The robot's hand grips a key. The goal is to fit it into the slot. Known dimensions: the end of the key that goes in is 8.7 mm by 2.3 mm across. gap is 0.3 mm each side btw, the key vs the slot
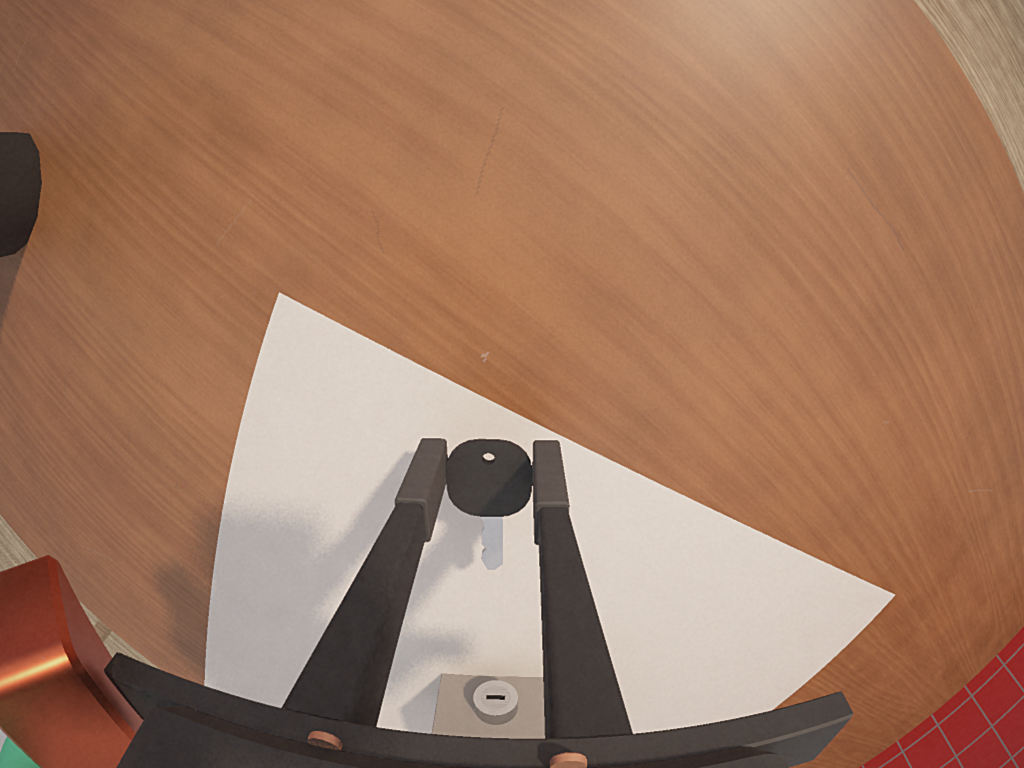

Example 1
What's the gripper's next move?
It's lined up and straight, so push it straight in.
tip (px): (491, 567)
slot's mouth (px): (495, 697)
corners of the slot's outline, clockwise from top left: (486, 694), (505, 695), (505, 699), (485, 699)
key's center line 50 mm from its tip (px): (488, 446)
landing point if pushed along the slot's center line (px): (495, 697)
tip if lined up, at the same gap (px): (491, 567)
